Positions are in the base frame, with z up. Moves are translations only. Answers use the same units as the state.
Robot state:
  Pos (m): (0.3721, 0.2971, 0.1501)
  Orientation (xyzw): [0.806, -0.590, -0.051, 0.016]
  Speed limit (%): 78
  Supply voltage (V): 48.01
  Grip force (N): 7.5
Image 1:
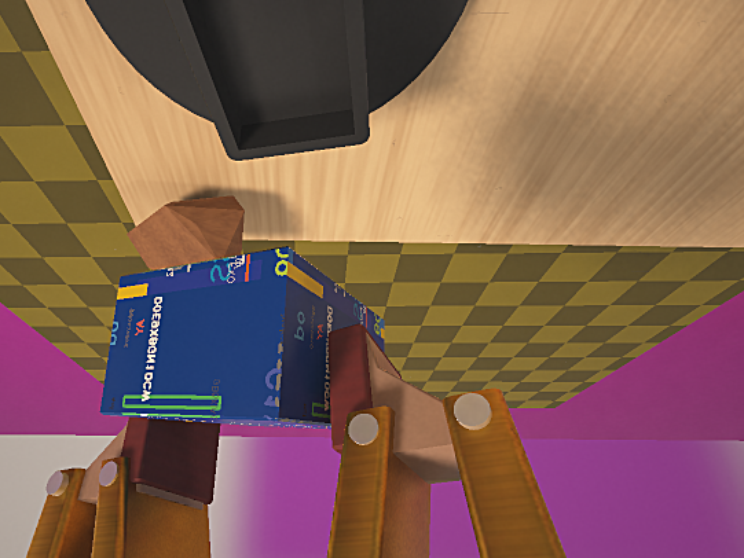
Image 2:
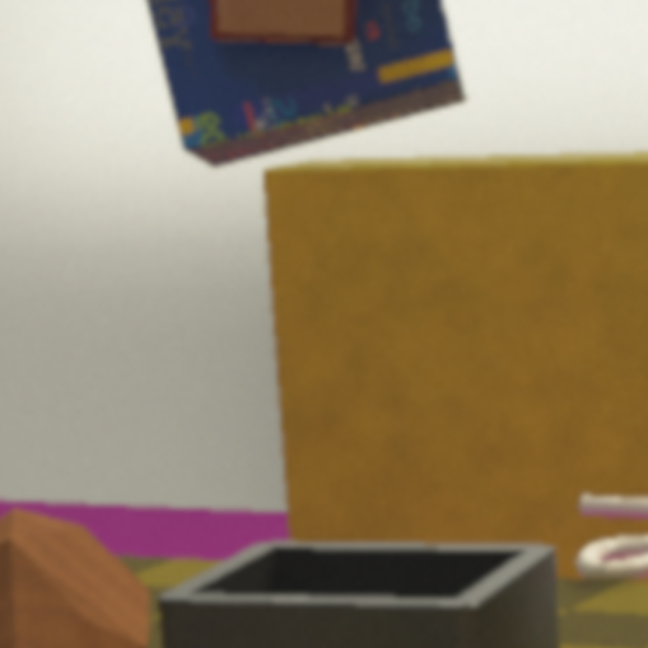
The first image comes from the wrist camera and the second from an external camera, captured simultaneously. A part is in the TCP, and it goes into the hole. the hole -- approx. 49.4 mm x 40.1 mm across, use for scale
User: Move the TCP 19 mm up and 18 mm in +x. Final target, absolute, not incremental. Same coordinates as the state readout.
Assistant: (0.3901, 0.2971, 0.1691)
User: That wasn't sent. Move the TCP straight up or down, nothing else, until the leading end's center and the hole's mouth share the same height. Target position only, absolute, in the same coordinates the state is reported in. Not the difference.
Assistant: (0.3721, 0.2971, 0.0744)
